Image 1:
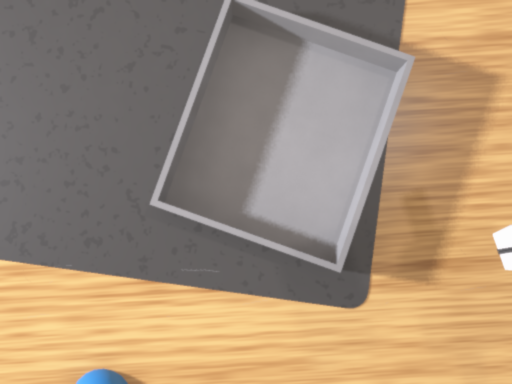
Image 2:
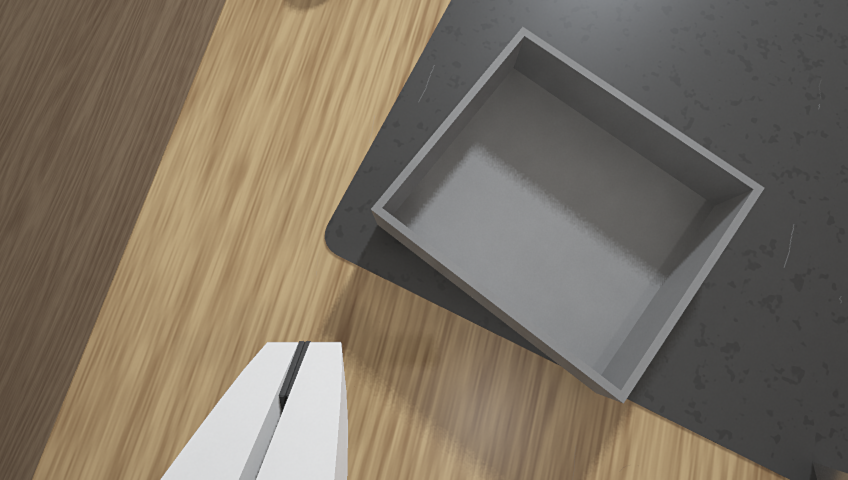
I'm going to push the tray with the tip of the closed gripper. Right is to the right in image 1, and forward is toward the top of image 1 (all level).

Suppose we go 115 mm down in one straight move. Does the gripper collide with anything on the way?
No
